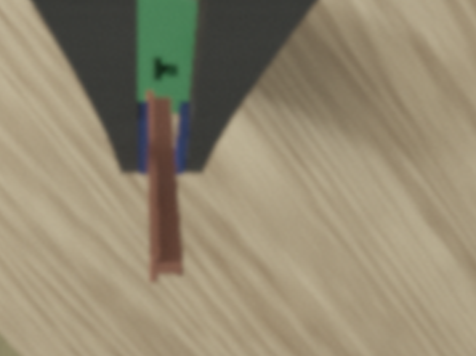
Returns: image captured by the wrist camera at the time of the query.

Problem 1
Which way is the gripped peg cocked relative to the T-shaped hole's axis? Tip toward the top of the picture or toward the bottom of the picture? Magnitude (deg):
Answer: 0°
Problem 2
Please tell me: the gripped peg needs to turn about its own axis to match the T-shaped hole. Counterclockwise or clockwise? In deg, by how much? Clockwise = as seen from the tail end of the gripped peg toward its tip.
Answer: Hard to tell from this view: probably between 17° clockwise and 14° counterclockwise. I'd look again from closer, or from another side.
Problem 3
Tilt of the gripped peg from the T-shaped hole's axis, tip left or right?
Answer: Left
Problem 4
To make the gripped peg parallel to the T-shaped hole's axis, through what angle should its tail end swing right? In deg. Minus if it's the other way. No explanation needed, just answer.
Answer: -16
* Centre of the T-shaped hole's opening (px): (165, 70)
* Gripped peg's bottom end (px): (158, 100)
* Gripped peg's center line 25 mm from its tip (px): (160, 139)
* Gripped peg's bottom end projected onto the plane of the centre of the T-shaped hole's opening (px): (176, 73)
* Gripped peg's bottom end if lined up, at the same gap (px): (147, 97)
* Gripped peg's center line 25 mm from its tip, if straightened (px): (134, 137)
